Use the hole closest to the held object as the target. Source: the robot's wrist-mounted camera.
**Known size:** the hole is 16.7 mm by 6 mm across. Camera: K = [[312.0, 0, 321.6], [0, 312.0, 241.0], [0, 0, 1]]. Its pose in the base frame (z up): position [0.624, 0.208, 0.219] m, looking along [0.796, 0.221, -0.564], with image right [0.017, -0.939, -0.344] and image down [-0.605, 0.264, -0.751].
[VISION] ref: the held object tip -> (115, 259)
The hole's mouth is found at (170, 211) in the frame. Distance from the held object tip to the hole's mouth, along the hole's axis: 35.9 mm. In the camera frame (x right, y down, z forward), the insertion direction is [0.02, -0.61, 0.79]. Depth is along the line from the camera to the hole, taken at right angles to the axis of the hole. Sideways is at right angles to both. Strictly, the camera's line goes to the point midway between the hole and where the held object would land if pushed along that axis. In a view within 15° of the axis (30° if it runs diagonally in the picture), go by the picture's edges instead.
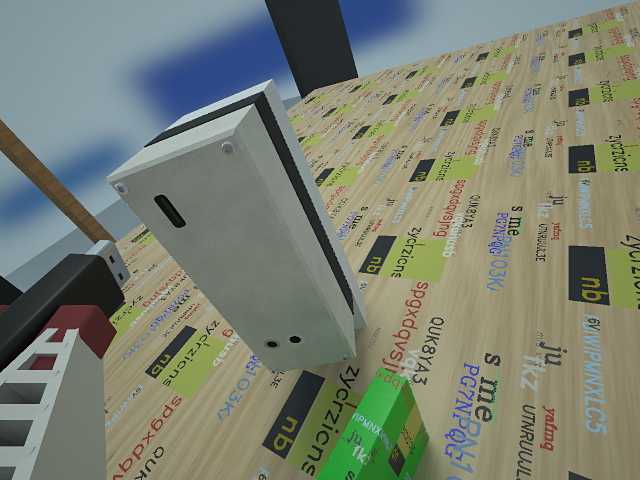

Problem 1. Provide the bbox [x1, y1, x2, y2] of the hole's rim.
[151, 193, 187, 229]
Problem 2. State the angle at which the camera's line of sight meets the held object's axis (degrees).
53°
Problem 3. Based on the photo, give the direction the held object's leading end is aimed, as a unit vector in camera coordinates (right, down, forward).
[0.08, -0.60, 0.80]
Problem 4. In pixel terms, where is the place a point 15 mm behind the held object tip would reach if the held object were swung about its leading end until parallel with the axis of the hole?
(87, 293)
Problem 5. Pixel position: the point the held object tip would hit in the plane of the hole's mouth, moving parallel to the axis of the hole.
(162, 203)
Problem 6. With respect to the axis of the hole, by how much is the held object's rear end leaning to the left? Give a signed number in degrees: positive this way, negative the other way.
+3
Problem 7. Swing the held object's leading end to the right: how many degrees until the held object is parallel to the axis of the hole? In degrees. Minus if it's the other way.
-3
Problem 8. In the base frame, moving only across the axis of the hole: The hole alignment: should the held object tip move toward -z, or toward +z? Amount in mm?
-z, 4.5 mm
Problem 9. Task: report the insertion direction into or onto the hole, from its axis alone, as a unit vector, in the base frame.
[1.00, -0.01, 0.00]
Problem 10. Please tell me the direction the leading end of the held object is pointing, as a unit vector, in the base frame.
[1.00, -0.05, -0.03]
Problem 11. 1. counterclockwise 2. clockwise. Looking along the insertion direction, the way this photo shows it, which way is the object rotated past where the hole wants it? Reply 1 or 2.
2
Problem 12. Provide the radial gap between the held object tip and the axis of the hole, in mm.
4.5 mm
